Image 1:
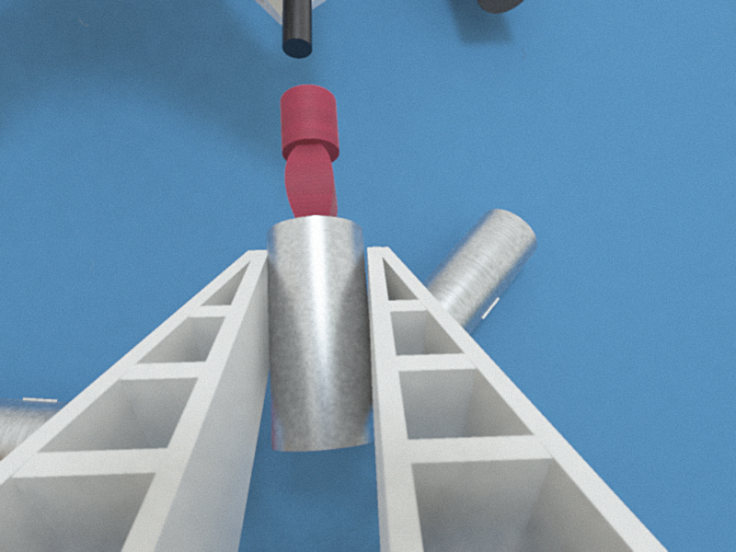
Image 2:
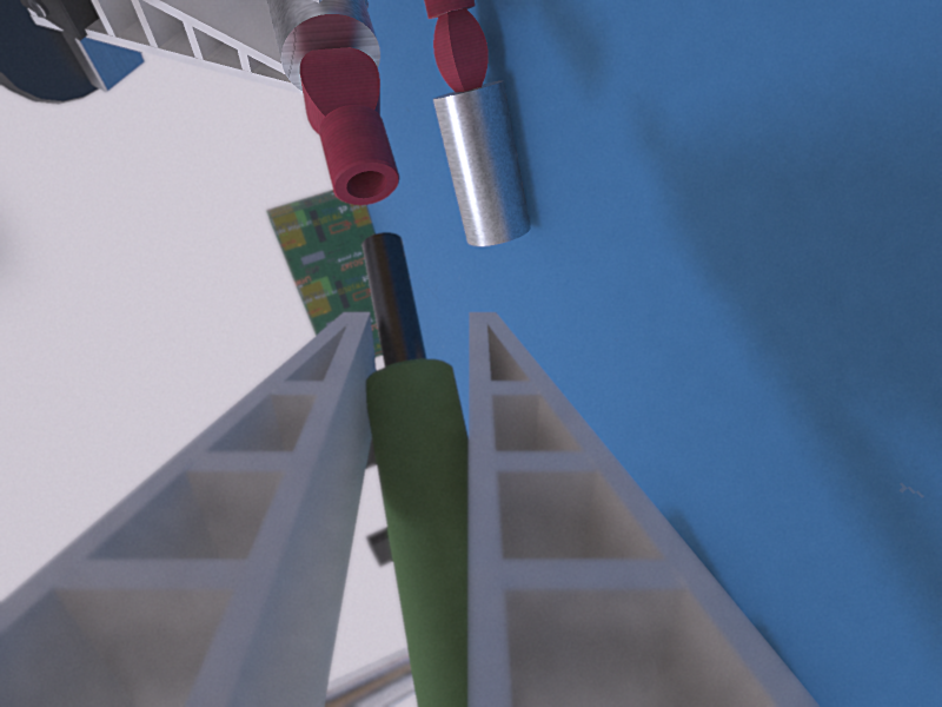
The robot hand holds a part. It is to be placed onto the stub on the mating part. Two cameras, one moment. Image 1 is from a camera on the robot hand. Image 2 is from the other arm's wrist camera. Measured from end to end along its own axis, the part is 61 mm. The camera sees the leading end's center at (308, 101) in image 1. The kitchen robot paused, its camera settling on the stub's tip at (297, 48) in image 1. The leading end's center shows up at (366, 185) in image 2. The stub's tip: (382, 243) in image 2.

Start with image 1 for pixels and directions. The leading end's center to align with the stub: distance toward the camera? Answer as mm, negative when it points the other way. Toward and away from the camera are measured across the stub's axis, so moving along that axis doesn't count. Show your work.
Image 1: leading end at (308, 101), stub at (297, 48)
Image 2: leading end at (366, 185), stub at (382, 243)
Let g be the gap along the axis, d the offset away from image 1's camera, and s the offset to the right in image 1
s ≈ 2.0 mm
In image 1 it looks 8.9 mm out along the axis: 0.79 g + 0.61 d - 0.01 s = 8.9
In image 2 it looks -0.6 mm across the axis (right is positive): 1.0 d + 0.01 s = -0.6
Solving: g = 11.8 mm, d = -0.6 mm
So: -0.6
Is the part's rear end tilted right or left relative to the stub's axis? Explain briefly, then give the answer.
Leading end at (308, 101)
50 mm back along its center line: (322, 369)
If it were straight, that would be at (310, 370)
The difference has a component of 11.2 px right
At about 6.04 px/mm, that's 11.2 / 6.04 = 1.9 mm
Its rear end leans asin(1.9 / 50) = 2° that way, so its leading end points left
So: Right
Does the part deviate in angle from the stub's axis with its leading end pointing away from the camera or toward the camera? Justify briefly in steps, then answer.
If it were straight, the part would be seen about 58° from end-on
It's seen about 54° from end-on
Its rear end leans 58 - 54 = 4° toward the camera, so its leading end points away from the camera
So: Away
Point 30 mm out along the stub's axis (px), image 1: (297, 194)
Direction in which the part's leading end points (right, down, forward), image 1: [-0.08, -0.97, 0.24]
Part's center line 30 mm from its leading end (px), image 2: (328, 45)
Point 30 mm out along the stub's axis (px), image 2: (350, 81)
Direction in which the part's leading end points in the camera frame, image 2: [0.28, 0.90, -0.33]
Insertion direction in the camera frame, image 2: [0.22, 0.93, -0.30]
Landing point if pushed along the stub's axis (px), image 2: (379, 250)
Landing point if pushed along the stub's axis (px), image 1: (307, 47)
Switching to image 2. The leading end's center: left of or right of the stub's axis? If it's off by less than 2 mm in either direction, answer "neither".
neither
